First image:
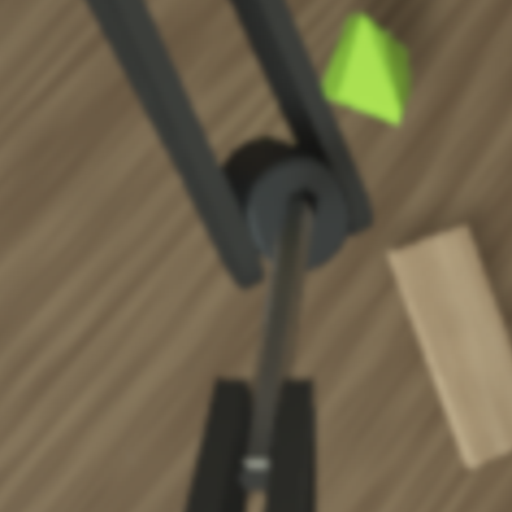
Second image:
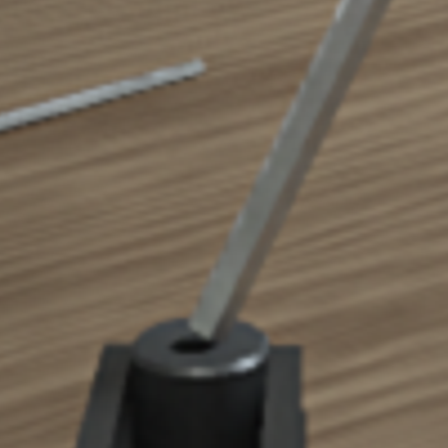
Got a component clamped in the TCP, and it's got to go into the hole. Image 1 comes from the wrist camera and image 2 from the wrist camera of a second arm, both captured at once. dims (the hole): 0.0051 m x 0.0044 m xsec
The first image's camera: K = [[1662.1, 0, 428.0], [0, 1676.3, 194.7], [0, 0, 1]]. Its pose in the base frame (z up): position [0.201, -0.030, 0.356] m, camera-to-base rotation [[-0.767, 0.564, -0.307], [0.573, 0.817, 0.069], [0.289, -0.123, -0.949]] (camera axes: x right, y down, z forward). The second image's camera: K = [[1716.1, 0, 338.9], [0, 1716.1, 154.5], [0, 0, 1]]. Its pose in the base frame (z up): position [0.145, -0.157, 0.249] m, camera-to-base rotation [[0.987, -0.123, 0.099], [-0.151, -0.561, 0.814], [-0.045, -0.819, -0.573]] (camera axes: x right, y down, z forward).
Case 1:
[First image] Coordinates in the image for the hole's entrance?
[302, 204]
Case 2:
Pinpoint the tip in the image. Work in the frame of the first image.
[296, 212]
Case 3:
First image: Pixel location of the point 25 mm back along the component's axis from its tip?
[283, 304]
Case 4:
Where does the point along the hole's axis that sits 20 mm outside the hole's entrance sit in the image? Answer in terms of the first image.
[353, 240]
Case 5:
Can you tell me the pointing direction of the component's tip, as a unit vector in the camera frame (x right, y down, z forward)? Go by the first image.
[0.00, -0.44, 0.90]
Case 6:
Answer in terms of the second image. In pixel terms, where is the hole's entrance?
[192, 346]
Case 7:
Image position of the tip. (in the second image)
[205, 333]
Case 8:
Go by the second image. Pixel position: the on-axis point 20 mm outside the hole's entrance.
[187, 156]
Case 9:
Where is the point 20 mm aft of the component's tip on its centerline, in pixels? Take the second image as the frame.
[289, 160]
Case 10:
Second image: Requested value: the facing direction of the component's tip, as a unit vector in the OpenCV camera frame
[-0.43, 0.89, 0.16]
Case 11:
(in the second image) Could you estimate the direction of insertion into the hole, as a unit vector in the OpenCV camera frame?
[0.00, 0.97, 0.25]
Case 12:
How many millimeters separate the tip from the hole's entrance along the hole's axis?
1.3 mm
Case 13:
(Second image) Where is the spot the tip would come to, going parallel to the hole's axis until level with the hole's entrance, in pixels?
[205, 345]
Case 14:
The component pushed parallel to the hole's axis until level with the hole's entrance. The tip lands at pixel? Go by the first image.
[293, 210]
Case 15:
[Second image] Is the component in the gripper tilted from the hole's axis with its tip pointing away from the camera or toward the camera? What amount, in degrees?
1° toward
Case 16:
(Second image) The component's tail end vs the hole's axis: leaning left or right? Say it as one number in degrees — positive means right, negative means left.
26
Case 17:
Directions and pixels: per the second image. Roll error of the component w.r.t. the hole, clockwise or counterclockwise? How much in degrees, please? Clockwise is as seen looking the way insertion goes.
Hard to tell from this view: somewhere between 24° clockwise and 8° counterclockwise. A closer look or another angle would help.
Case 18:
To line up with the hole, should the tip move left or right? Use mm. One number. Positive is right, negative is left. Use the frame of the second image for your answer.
-1.4
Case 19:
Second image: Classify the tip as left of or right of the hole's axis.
right
